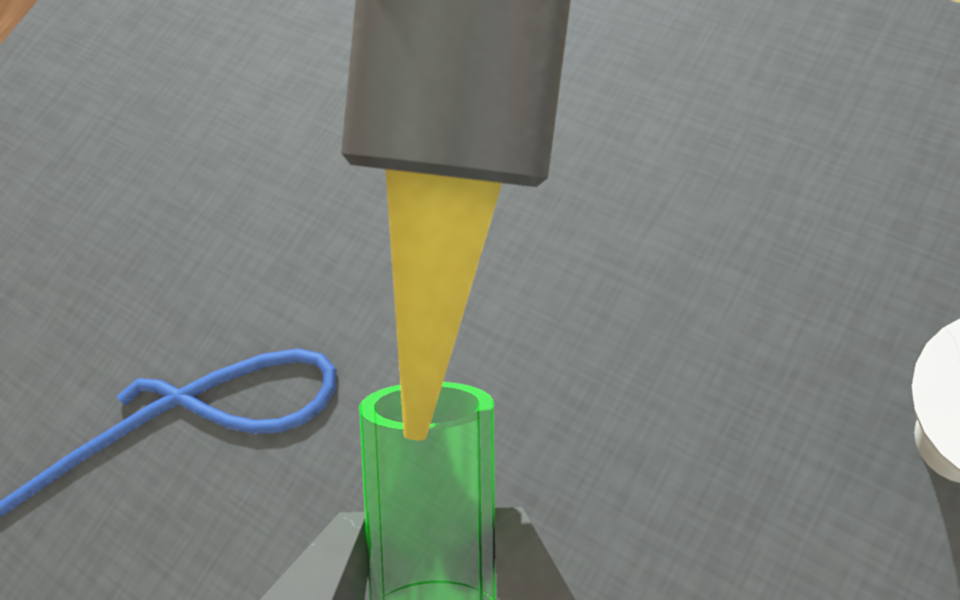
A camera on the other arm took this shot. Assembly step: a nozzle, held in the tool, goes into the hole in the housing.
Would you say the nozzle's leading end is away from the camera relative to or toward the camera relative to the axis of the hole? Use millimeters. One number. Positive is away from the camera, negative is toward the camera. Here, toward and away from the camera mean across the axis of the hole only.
-10.2

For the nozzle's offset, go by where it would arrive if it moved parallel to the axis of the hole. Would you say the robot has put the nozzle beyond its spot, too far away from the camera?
No

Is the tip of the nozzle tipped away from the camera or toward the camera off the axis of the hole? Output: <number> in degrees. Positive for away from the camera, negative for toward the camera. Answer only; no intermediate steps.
-5

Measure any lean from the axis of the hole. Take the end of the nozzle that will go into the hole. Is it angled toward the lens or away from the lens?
Toward the lens

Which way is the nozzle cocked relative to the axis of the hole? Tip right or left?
Left

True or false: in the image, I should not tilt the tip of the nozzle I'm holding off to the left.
True

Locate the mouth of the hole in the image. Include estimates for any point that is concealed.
(426, 404)

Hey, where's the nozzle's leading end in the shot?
(415, 436)

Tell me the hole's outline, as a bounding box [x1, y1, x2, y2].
[373, 386, 479, 423]

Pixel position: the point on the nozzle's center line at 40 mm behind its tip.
(459, 40)

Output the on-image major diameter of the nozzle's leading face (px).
23 px

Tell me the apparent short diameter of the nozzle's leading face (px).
7 px

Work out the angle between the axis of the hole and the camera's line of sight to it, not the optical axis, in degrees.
69°

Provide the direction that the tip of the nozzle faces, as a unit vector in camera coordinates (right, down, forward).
[-0.12, 0.98, 0.14]

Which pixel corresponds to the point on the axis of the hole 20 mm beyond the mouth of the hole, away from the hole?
(421, 232)

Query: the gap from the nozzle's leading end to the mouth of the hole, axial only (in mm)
0.3 mm

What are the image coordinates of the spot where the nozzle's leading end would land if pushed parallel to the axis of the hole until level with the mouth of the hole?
(415, 439)

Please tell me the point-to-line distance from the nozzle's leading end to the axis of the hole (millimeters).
10.3 mm
